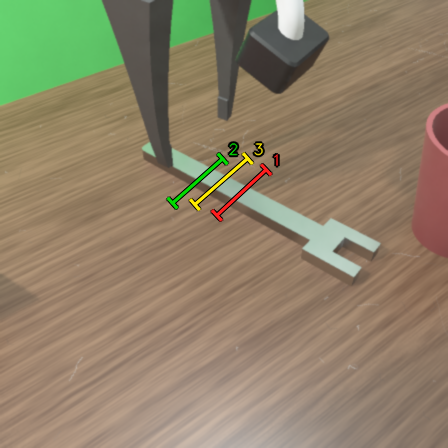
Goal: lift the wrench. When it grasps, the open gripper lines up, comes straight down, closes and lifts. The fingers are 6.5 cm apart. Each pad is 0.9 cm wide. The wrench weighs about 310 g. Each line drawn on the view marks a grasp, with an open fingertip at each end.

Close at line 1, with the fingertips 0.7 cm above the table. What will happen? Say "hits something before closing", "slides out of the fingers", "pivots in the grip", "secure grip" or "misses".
secure grip
